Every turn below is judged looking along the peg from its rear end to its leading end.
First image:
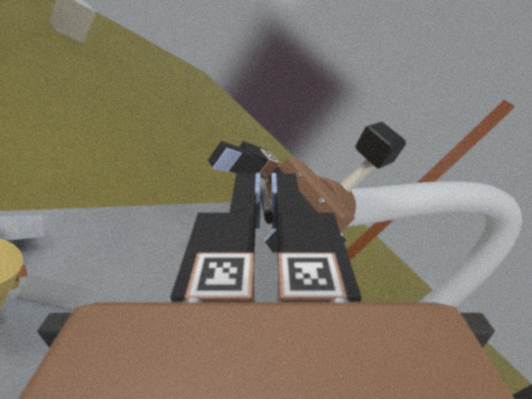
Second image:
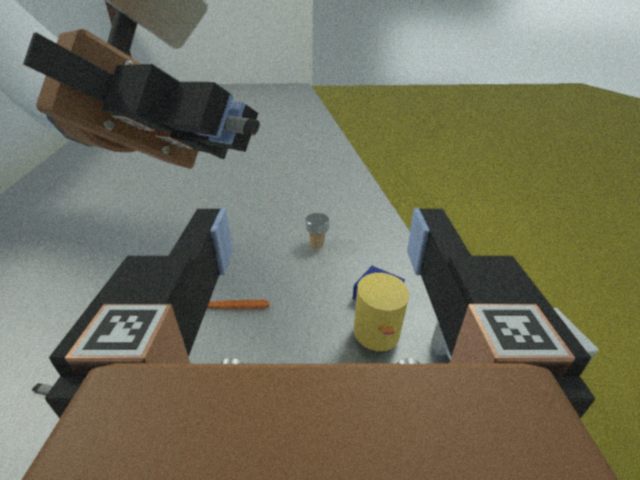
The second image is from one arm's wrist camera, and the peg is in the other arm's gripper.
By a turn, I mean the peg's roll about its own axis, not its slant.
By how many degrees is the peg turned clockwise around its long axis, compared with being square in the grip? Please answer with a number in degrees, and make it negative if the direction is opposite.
-8
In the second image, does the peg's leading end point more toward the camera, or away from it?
toward
